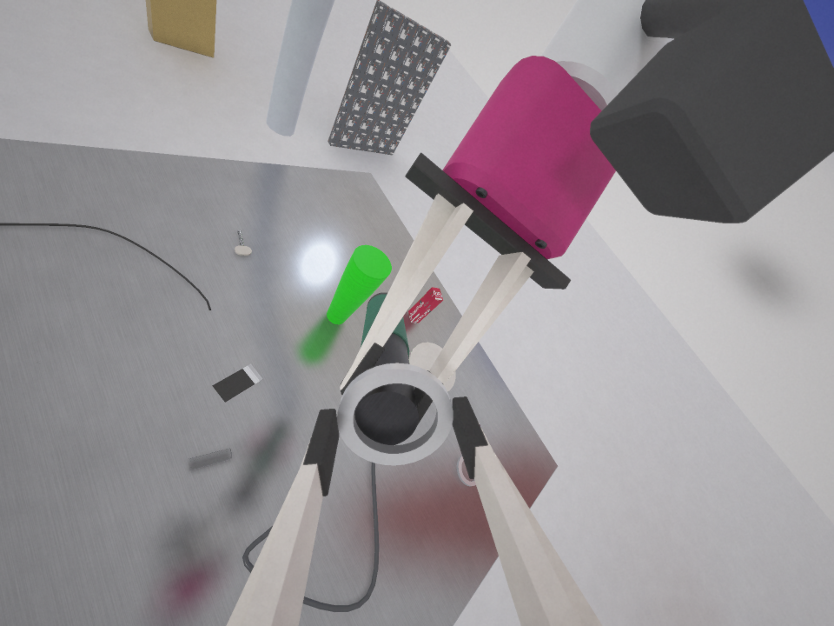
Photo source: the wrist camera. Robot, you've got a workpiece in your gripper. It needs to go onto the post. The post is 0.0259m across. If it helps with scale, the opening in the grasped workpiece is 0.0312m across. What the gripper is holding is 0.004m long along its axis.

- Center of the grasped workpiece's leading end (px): (395, 412)
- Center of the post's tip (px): (385, 420)
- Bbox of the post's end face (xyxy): [352, 391, 418, 446]
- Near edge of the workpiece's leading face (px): (394, 362)
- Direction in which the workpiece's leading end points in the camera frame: [-0.08, -0.33, 0.94]
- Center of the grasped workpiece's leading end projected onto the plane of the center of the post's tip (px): (395, 408)

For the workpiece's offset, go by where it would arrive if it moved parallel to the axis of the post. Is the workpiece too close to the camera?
Yes.

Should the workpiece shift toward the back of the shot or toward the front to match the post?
Toward the back

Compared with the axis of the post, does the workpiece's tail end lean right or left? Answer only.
Left
